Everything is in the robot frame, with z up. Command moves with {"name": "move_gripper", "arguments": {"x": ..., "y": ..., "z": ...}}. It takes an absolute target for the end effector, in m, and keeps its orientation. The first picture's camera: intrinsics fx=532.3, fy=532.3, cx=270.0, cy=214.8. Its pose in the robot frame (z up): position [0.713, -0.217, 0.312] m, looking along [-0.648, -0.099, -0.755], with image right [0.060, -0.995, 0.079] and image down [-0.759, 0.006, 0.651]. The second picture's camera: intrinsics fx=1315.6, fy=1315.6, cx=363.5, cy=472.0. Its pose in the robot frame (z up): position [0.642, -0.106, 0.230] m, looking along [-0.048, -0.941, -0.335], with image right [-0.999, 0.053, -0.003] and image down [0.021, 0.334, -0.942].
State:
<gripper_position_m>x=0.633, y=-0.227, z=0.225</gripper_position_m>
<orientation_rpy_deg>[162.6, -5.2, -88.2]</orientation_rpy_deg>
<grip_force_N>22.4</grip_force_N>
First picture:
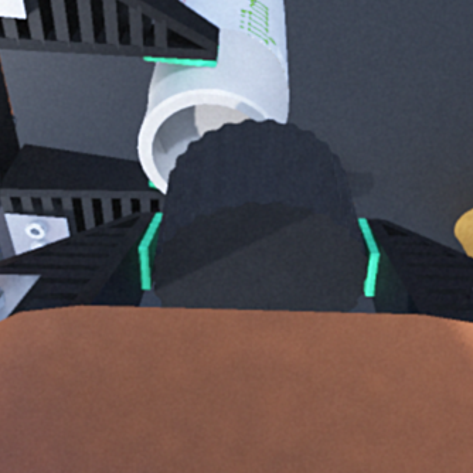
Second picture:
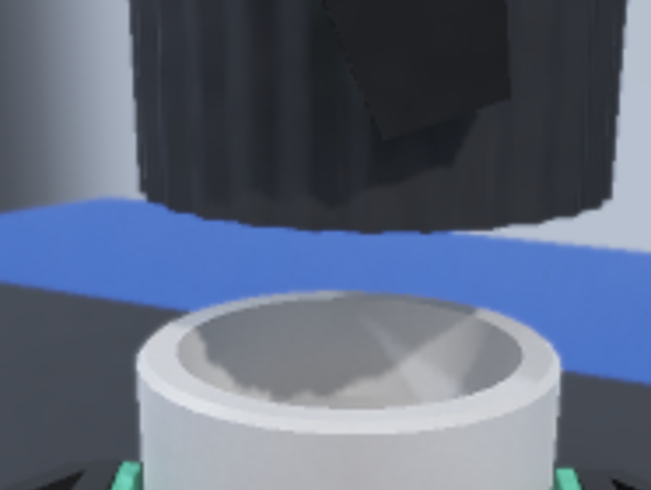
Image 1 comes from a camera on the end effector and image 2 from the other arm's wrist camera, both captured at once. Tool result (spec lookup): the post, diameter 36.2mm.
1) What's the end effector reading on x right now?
0.633 m
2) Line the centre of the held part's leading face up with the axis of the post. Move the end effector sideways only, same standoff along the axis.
{"name": "move_gripper", "arguments": {"x": 0.636, "y": -0.215, "z": 0.224}}
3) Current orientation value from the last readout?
[162.6, -5.2, -88.2]
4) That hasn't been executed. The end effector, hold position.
{"name": "move_gripper", "arguments": {"x": 0.633, "y": -0.227, "z": 0.225}}
